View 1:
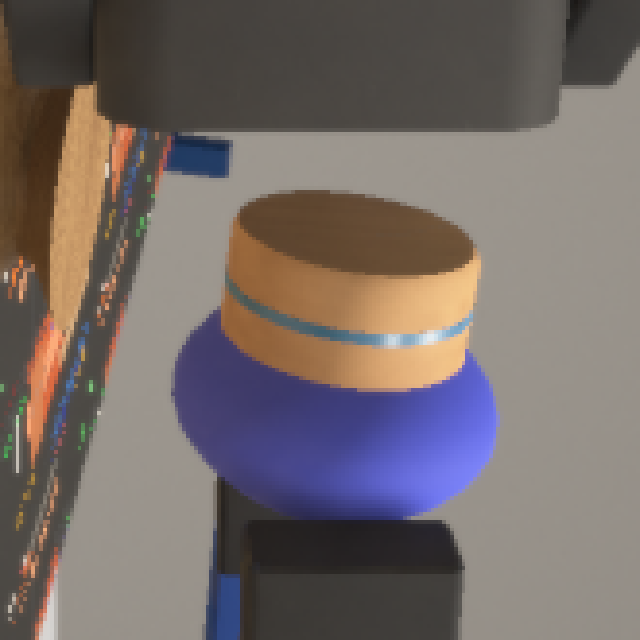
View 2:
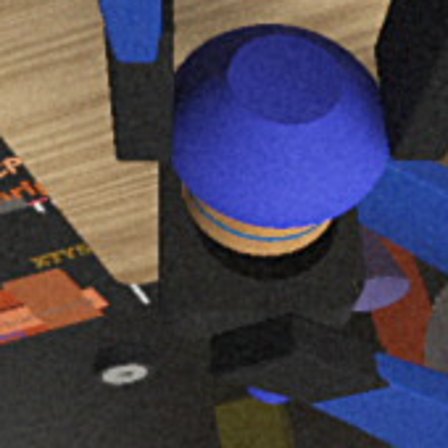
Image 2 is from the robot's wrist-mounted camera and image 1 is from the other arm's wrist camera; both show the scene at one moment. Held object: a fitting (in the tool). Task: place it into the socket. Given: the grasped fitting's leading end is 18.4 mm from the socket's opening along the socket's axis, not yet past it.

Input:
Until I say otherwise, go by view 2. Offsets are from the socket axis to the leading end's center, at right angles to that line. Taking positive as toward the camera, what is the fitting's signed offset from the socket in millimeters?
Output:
+5.0 mm
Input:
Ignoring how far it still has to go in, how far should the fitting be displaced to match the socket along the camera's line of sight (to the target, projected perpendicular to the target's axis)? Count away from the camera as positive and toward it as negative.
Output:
+5.0 mm
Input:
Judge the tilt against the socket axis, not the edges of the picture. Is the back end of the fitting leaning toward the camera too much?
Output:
No
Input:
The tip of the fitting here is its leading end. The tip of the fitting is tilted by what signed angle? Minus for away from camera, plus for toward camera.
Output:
+5.8°
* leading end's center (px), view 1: x=355, y=230
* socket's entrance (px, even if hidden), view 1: x=326, y=75
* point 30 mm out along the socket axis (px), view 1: x=315, y=341
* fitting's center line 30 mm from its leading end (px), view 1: x=320, y=477
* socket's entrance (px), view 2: x=265, y=211
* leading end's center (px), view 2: x=258, y=189
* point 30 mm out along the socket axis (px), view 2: x=283, y=134
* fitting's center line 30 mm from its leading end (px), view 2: x=284, y=81
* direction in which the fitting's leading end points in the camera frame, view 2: [-0.04, 0.58, 0.82]
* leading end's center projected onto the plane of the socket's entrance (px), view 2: x=249, y=232
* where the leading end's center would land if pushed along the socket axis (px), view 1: x=364, y=66
